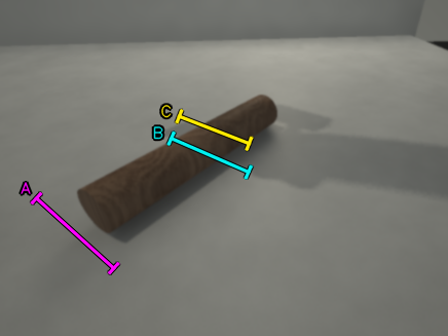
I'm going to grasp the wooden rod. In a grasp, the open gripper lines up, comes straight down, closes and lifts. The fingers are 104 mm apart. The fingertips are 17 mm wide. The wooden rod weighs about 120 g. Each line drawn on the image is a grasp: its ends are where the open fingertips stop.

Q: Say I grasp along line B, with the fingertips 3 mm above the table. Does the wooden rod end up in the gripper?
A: Yes.
